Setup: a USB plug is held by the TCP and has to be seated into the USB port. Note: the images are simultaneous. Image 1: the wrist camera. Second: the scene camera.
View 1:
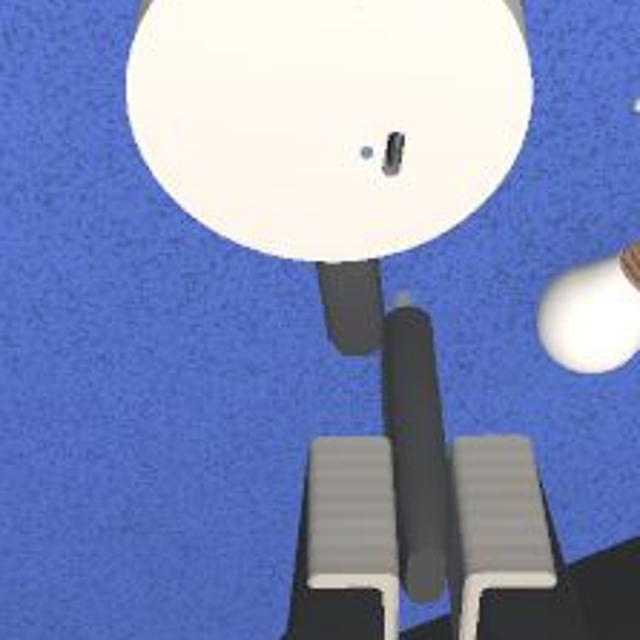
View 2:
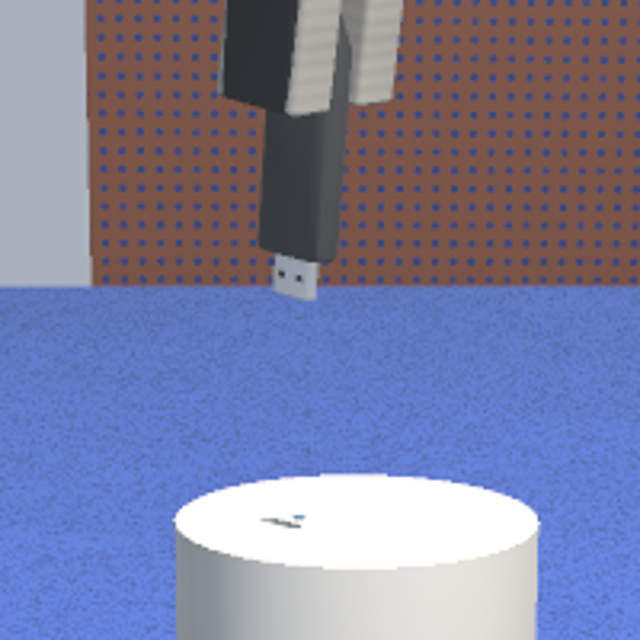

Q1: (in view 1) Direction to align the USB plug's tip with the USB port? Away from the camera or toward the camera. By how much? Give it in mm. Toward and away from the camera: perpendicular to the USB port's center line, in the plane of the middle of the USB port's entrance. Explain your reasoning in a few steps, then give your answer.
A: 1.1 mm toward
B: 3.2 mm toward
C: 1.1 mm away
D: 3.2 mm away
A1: View 1: leading end at (402, 314), USB port at (393, 154)
View 2: leading end at (294, 295), USB port at (281, 522)
Let g be the gap along the axis, d the offset away from view 1's camera, and s the offset to the right in view 1
s ≈ 0.6 mm
In view 1 it looks 21.1 mm out along the axis: 0.61 g + 0.79 d = 21.1
In view 2 it looks 37.0 mm out along the axis: 0.97 g + 0.15 d - 0.21 s = 37.0
Solving: g = 38.8 mm, d = -3.2 mm
Final answer: D
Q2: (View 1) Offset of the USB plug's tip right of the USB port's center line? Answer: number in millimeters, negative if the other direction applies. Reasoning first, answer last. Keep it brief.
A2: Leading end at (402, 314), USB port at (393, 154)
Gap along the axis ≈ 38.9 mm
Pushed straight in, it lands at (397, 137)
Its miss has a component of 4.1 px right
Scale that way ≈ 6.45 px/mm
Offset = 4.1 / 6.45 = 0.6 mm
Final answer: 0.6
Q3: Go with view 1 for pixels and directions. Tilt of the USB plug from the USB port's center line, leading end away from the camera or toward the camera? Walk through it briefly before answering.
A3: Leading end at (402, 314)
30 mm back along its center line: (416, 470)
If it were straight, that would be at (407, 488)
The difference has a component of 16.5 px toward the camera
At about 5.16 px/mm, that's 16.5 / 5.16 = 3.2 mm
Its tail end leans asin(3.2 / 30) = 6° that way, so its leading end points away from the camera
Final answer: Away
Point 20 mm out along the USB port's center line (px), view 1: (395, 239)
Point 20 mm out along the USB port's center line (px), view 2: (281, 405)
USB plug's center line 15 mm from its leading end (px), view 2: (300, 204)
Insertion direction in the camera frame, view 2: [-0.01, 0.96, 0.27]
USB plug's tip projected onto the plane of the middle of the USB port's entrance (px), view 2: (294, 526)
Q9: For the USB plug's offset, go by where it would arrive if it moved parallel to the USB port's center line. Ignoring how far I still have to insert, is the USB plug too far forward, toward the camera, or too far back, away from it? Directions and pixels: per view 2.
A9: It's too far forward.
